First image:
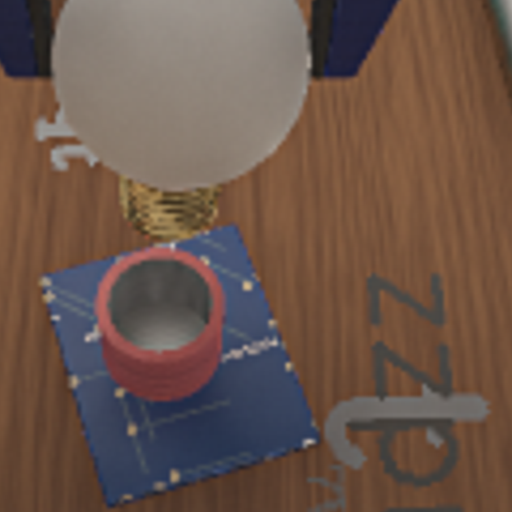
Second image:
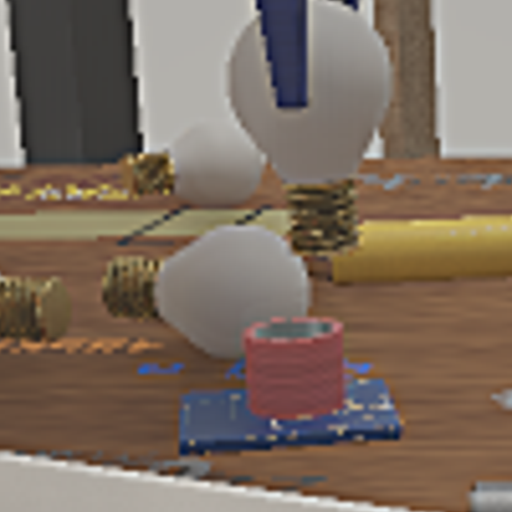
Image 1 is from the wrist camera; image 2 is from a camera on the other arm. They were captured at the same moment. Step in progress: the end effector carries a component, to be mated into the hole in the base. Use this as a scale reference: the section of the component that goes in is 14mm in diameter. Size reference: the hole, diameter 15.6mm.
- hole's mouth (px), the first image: [160, 303]
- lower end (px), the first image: [168, 201]
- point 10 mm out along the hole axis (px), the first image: [159, 271]
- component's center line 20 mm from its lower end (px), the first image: [176, 118]
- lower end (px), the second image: [325, 249]
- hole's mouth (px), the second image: [292, 329]
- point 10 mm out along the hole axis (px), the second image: [289, 278]
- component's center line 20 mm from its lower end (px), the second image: [315, 144]
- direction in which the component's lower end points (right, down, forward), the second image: [0.08, 0.95, 0.30]
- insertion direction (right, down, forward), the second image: [0.06, 0.97, 0.25]
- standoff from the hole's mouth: 1.58 cm
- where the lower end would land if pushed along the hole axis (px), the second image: [330, 331]
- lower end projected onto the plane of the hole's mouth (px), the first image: [169, 256]

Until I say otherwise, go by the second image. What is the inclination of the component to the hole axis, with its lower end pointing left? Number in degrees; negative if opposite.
-2

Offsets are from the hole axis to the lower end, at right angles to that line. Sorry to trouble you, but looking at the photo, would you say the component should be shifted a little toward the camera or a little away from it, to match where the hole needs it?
away

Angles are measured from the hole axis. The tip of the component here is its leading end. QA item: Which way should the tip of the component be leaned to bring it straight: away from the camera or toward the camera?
The tip should be leaned 3° toward the camera.

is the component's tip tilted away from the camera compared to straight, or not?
yes

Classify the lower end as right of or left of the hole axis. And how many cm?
0.72 cm right

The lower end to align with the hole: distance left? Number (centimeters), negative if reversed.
+0.72
